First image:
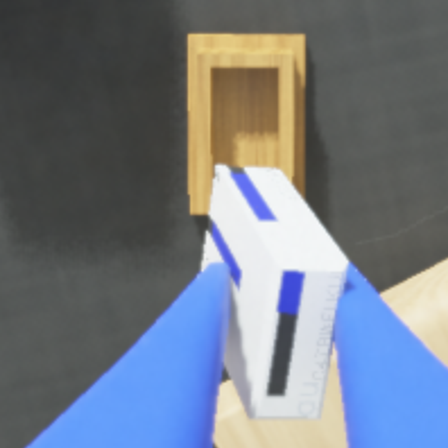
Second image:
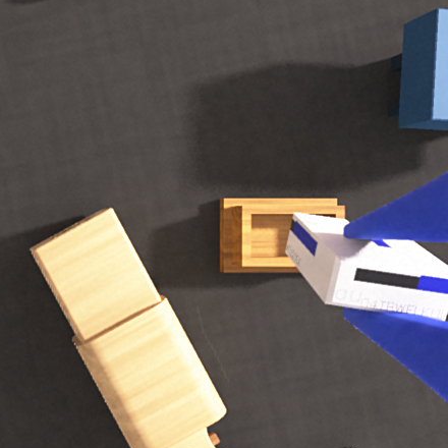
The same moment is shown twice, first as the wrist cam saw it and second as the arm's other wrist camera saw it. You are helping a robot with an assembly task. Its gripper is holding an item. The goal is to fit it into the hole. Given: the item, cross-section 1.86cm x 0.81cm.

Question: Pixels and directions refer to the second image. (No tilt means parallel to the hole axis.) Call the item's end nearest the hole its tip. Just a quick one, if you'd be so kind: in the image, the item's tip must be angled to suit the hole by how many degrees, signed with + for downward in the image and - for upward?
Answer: +14°
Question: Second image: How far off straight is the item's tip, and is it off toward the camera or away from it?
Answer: 8°, away from the camera
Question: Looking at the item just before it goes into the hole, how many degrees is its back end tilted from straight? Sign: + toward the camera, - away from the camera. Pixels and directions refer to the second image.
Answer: +8°
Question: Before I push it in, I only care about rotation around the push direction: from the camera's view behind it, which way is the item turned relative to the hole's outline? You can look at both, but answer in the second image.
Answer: Clockwise
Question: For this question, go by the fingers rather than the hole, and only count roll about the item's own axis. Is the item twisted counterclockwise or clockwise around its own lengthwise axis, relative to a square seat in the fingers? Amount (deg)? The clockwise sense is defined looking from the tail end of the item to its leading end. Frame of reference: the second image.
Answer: Clockwise, 9°
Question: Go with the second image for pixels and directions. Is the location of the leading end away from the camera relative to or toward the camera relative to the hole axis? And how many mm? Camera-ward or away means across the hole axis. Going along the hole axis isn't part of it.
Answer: Toward, 6.7 mm
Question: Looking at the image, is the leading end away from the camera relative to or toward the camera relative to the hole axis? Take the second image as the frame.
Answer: Toward
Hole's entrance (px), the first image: (245, 134)
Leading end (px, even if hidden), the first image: (236, 234)
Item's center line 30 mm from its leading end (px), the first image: (296, 338)
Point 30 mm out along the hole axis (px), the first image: (239, 170)
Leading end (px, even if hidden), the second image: (336, 238)
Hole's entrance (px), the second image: (293, 235)
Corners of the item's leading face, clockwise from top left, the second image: (296, 216), (385, 228), (377, 260), (289, 247)
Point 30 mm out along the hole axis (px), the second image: (349, 237)
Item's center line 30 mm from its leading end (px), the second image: (388, 287)
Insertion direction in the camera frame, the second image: [-0.04, 0.00, 1.00]
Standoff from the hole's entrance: 38.9 mm
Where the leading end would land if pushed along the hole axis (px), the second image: (266, 235)
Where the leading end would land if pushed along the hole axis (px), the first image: (244, 176)
